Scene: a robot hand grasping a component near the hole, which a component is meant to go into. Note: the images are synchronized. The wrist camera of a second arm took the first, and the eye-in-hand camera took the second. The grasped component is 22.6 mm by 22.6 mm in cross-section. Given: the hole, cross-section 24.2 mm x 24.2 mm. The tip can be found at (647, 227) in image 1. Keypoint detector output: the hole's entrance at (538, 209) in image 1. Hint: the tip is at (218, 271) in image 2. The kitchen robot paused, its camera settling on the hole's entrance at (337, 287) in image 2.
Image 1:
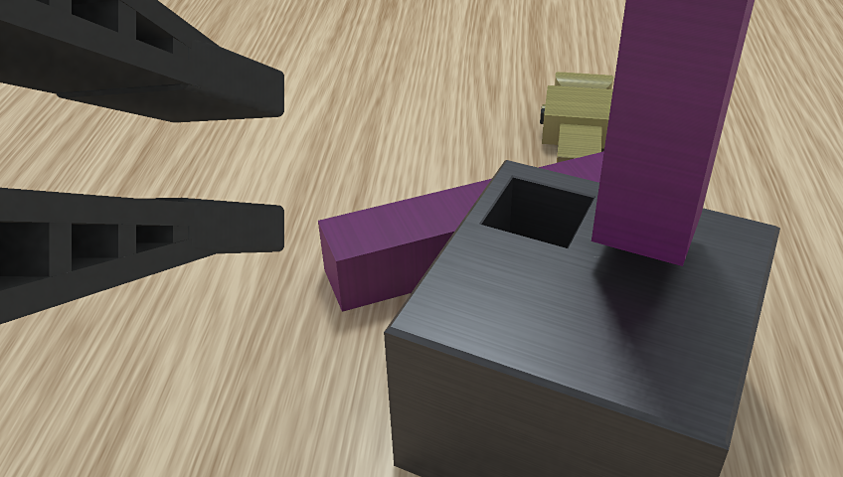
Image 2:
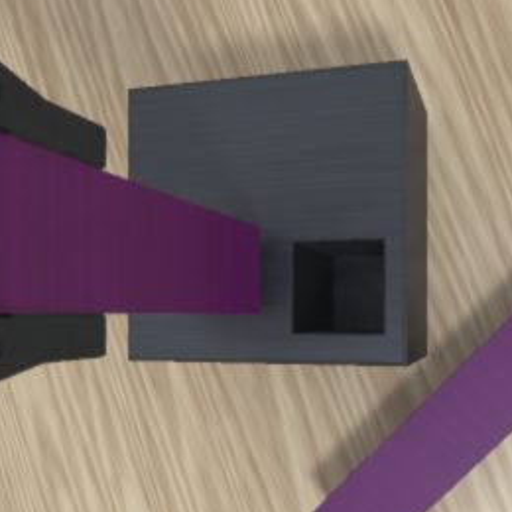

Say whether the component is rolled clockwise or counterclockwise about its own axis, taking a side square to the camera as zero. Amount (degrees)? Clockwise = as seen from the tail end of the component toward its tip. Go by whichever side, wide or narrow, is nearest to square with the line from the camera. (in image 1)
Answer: Clockwise, 7.2°

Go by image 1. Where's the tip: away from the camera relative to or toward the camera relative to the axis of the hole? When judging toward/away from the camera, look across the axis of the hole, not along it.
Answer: Toward

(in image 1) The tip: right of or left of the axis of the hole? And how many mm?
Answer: Right, 29 mm

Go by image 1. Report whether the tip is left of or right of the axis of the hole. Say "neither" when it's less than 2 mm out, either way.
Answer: Right

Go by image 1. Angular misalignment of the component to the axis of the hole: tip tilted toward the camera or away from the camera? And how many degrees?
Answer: 0.0°

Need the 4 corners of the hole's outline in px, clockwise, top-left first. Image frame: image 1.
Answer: (513, 176), (593, 196), (566, 247), (481, 223)

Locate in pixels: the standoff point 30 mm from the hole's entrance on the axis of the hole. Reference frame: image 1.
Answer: (546, 115)

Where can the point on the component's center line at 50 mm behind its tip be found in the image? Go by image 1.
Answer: (683, 46)

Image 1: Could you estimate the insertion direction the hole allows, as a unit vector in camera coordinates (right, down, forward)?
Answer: [0.02, 0.77, 0.64]

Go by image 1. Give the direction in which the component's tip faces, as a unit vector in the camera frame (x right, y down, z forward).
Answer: [0.02, 0.77, 0.64]

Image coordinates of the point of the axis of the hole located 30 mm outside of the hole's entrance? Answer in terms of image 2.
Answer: (309, 282)

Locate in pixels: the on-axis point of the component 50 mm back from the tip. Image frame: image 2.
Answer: (133, 258)

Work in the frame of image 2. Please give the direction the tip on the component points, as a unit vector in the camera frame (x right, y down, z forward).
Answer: [0.33, 0.00, 0.95]

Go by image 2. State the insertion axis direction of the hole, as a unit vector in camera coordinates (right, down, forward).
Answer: [0.33, 0.00, 0.95]

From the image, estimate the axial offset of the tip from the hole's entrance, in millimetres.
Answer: 7 mm

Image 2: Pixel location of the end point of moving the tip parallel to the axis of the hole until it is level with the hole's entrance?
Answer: (227, 272)

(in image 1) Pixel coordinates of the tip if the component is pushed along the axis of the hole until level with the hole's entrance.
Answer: (643, 248)
